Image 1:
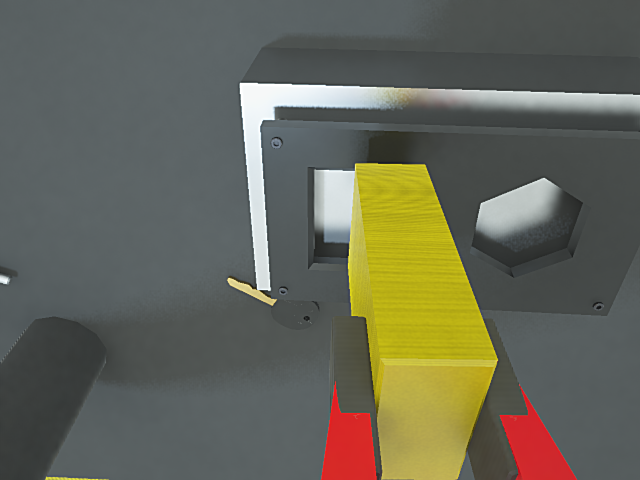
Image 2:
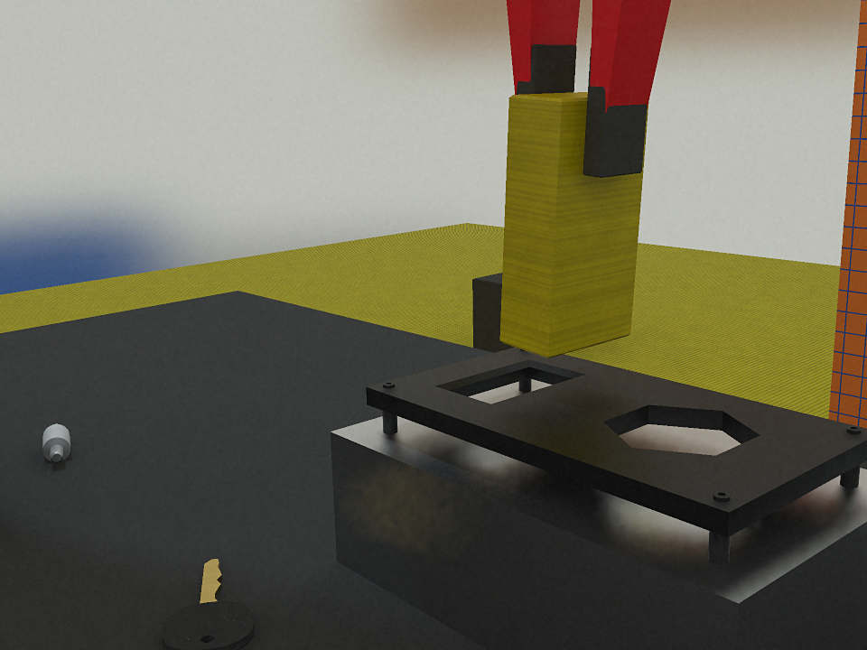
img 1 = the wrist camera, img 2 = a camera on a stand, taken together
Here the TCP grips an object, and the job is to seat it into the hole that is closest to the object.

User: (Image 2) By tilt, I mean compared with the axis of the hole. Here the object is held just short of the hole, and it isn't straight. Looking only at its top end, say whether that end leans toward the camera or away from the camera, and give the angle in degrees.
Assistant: Toward the camera, 3°
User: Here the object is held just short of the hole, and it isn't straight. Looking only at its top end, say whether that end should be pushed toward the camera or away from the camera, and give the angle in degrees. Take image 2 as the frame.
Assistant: Away from the camera, 3°
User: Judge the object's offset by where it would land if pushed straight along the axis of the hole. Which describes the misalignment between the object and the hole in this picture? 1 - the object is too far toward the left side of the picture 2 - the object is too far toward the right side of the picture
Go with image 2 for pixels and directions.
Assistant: 2
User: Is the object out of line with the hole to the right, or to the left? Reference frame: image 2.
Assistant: right
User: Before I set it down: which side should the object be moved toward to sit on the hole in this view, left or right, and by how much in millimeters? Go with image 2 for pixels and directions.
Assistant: Left, 18.4 millimeters
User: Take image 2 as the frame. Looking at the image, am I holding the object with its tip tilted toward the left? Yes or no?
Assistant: Yes
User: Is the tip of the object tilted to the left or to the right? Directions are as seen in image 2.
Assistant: The tip is tilted to the left.
